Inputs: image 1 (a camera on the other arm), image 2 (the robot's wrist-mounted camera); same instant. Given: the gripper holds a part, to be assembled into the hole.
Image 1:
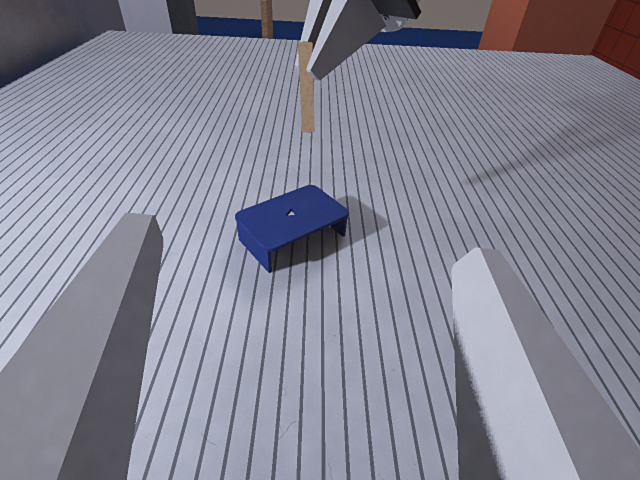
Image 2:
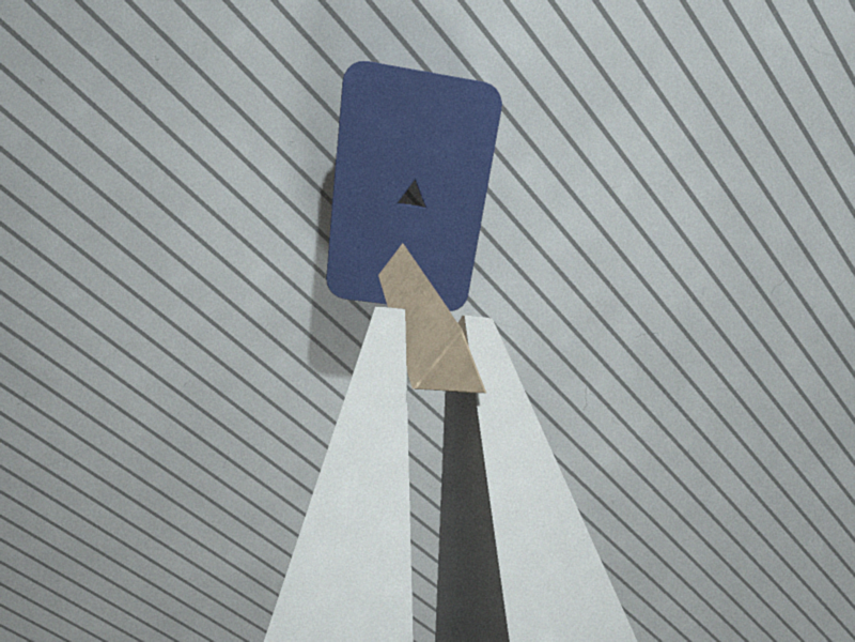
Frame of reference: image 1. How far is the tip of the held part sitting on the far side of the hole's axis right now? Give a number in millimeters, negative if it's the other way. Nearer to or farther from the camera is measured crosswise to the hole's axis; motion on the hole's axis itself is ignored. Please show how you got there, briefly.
Tip at [308, 131], hole at [292, 212]
Gap along the axis ≈ 74.6 mm
Pushed straight in, it lands at [306, 210]
Its miss has a component of 2.5 px farther from the camera
Scale that way ≈ 0.68 px/mm
Offset = 2.5 / 0.68 = 3.7 mm
So: 3.7
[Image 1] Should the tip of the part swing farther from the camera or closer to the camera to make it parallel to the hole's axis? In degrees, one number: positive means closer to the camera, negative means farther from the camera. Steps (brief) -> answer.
If it were straight, the part would be seen about 65° from end-on
It's seen about 70° from end-on
Its tail end leans 70 - 65 = 5° farther from the camera, so its tip points closer to the camera
So: -5
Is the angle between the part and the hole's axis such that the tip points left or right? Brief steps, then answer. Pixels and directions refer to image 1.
Tip at [308, 131]
50 mm back along its center line: [305, 59]
If it were straight, that would be at [309, 60]
The difference has a component of 4.4 px left
At about 1.48 px/mm, that's 4.4 / 1.48 = 3.0 mm
Its tail end leans asin(3.0 / 50) = 3° that way, so its tip points right
So: Right
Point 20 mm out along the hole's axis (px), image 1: [291, 193]
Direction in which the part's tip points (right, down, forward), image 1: [0.01, 0.80, 0.59]
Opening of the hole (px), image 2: [412, 197]
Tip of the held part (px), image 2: [399, 265]
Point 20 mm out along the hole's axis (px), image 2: [414, 200]
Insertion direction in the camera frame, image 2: [-0.07, -0.31, 0.95]
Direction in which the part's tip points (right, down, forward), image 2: [-0.17, -0.33, 0.93]
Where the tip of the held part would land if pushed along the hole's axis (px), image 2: [397, 227]
